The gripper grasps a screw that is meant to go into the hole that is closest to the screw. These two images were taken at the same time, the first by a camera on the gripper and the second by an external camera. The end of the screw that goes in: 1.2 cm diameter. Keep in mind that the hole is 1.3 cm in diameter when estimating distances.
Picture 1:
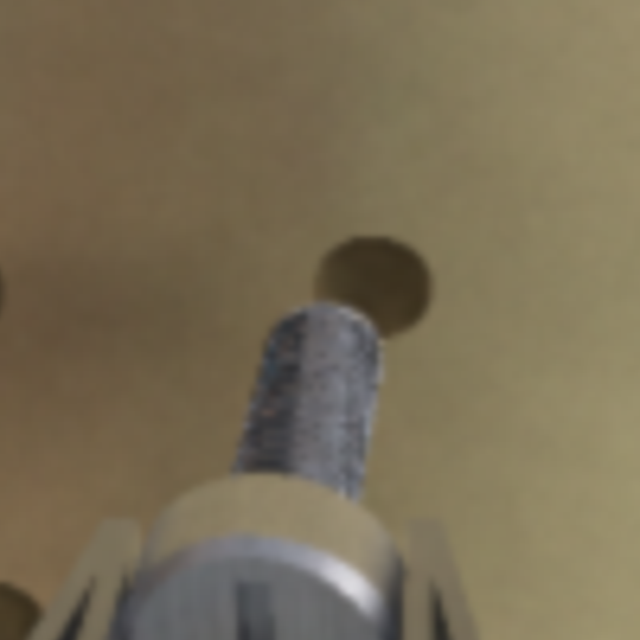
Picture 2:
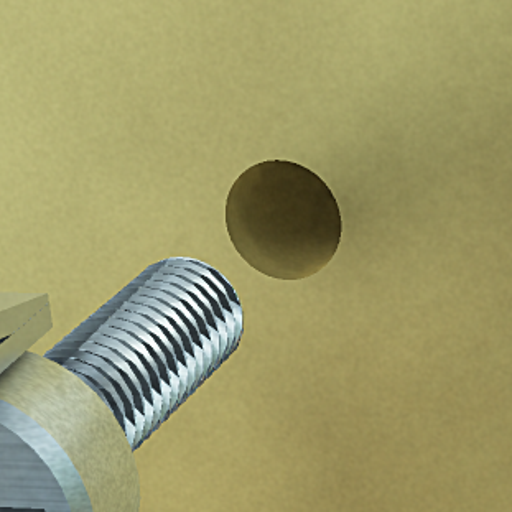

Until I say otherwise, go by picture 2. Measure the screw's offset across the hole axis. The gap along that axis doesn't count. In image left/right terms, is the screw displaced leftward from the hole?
Yes
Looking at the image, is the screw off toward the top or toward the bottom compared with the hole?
It's off toward the bottom of the image.
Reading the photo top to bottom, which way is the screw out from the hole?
Toward the bottom
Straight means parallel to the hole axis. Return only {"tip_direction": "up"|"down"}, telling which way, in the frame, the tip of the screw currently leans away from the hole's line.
{"tip_direction": "up"}
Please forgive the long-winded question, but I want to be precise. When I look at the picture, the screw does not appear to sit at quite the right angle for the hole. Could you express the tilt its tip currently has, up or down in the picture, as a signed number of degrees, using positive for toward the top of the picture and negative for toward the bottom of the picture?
+3.7°
